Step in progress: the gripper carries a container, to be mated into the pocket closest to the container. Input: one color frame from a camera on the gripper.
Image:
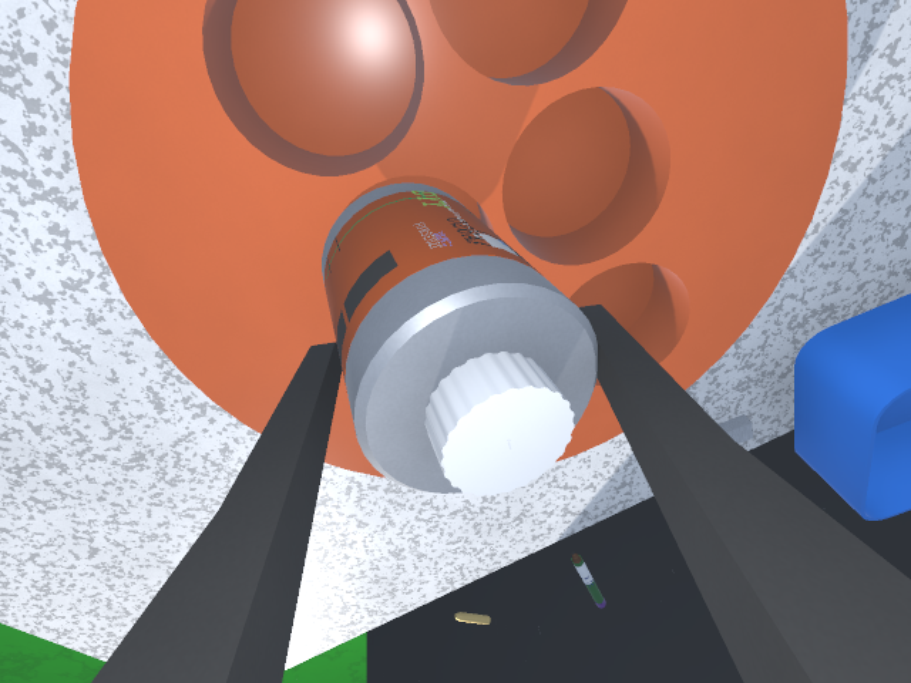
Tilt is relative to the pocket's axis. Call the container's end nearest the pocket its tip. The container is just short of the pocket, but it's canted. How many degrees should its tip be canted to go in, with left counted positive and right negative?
-10°
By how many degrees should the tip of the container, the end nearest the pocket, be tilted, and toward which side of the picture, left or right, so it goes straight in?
10° to the right
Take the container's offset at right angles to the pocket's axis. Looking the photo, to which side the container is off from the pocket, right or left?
Left
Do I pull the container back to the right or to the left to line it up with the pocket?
right
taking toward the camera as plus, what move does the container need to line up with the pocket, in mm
-7 mm
